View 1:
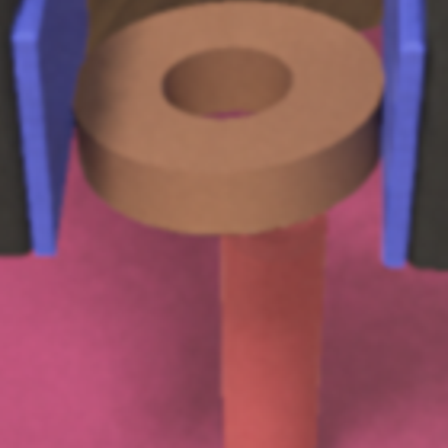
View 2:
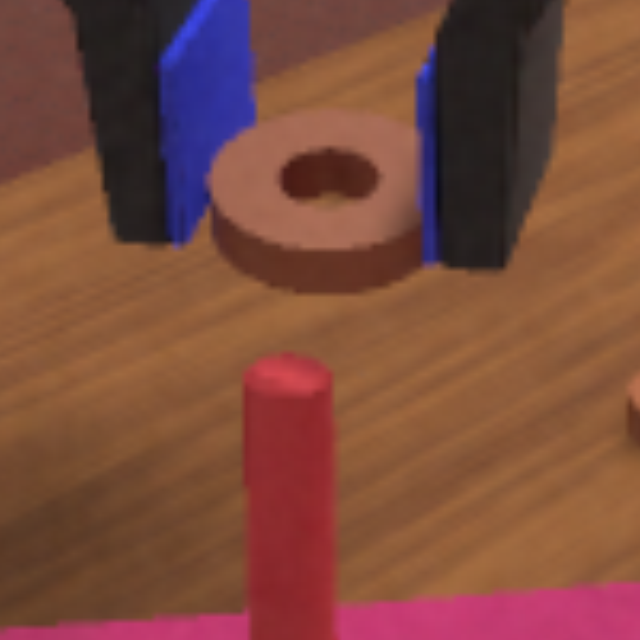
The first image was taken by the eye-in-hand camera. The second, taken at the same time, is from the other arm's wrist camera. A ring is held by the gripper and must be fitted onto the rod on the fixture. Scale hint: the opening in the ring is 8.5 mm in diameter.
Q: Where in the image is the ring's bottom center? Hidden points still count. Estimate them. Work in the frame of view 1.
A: x=231, y=146
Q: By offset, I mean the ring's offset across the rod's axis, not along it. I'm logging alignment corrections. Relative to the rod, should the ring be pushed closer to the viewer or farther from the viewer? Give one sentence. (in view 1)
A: It should be pushed farther from the viewer.
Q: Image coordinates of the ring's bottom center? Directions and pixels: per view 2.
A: x=329, y=225
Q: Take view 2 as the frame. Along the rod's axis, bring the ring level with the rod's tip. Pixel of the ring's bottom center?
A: x=331, y=351
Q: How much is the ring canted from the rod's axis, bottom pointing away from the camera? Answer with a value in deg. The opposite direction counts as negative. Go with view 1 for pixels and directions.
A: -15
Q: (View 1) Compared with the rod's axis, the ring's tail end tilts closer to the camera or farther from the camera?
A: Farther
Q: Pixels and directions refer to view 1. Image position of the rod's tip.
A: x=274, y=210
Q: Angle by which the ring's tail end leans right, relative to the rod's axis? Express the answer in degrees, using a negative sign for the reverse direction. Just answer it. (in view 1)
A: -3
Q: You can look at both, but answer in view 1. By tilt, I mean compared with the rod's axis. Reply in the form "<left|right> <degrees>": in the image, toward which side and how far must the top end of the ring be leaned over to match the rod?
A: right 3
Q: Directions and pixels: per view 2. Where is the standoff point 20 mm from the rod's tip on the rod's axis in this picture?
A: x=283, y=142
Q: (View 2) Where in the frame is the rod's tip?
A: x=287, y=366
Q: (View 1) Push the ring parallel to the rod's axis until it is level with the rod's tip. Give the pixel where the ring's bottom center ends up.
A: x=232, y=254
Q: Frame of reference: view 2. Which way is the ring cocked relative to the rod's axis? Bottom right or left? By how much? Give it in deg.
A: 0°
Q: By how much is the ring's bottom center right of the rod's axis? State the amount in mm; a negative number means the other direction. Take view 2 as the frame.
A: 3.8
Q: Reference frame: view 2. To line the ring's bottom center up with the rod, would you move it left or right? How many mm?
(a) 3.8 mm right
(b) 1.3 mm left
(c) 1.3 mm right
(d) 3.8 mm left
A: d
